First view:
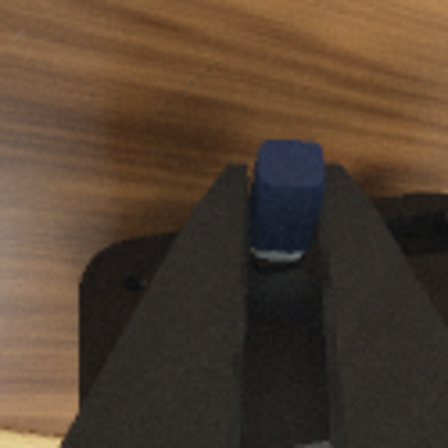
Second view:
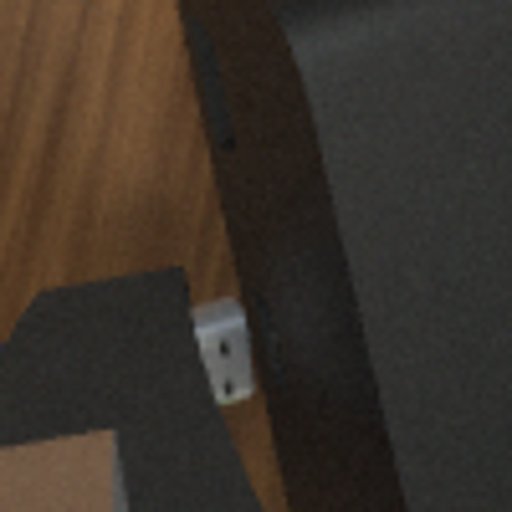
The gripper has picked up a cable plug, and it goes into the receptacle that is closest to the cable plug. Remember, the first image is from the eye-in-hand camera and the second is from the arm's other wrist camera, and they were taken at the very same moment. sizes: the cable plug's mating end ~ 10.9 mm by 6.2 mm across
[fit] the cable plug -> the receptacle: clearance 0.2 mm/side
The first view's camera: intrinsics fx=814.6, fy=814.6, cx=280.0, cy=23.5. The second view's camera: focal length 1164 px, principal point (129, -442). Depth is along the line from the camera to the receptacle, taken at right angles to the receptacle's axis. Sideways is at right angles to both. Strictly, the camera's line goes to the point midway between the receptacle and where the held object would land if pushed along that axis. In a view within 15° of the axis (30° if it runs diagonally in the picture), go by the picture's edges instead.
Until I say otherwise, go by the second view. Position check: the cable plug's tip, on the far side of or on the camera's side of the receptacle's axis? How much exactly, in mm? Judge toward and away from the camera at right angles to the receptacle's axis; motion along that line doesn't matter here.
Far side, 0.7 mm
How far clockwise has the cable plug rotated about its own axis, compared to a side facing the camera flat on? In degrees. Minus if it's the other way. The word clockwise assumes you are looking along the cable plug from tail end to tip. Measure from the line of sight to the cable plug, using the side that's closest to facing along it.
34
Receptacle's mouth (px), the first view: (277, 258)
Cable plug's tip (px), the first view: (276, 246)
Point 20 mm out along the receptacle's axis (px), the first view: (277, 202)
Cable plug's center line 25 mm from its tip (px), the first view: (288, 177)
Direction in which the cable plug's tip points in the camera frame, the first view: [-0.09, 0.71, 0.70]
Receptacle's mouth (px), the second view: (270, 338)
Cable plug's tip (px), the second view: (242, 345)
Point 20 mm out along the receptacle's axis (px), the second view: (115, 397)
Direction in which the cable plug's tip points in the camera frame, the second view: [0.95, -0.08, 0.30]
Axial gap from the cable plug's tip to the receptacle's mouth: 3.5 mm
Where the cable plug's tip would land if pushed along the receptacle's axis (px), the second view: (267, 335)
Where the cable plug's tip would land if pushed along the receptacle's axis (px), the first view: (277, 255)
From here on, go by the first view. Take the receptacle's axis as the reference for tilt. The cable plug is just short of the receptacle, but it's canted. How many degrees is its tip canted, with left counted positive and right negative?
+5°
